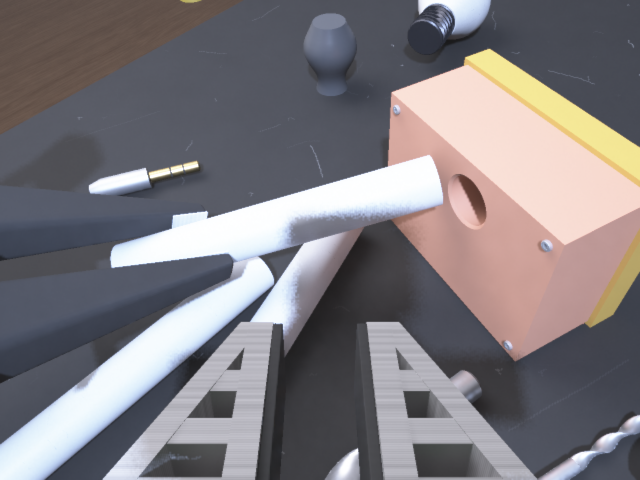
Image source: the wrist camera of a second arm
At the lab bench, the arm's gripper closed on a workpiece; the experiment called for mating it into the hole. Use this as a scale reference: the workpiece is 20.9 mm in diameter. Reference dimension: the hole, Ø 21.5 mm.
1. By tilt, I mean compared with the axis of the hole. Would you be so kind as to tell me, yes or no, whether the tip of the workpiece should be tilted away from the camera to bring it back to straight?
Yes

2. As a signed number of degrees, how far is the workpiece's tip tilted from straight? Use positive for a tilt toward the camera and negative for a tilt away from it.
+20°

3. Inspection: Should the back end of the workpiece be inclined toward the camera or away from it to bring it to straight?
The back end should be inclined 20° toward the camera.

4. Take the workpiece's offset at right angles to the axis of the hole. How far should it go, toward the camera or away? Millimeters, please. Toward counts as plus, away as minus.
+6.9 mm

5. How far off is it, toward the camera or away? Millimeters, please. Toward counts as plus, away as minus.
-6.9 mm

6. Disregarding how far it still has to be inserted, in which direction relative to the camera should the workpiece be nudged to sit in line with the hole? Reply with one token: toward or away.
toward

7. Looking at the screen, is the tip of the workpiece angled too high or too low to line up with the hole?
Too low

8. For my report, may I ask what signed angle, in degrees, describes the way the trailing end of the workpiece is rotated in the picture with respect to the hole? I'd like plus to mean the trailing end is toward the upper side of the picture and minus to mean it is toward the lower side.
+8°

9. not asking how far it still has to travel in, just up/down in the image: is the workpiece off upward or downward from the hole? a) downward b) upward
b

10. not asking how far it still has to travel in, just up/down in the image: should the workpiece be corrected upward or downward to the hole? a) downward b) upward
a

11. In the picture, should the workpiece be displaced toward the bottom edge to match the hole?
Yes
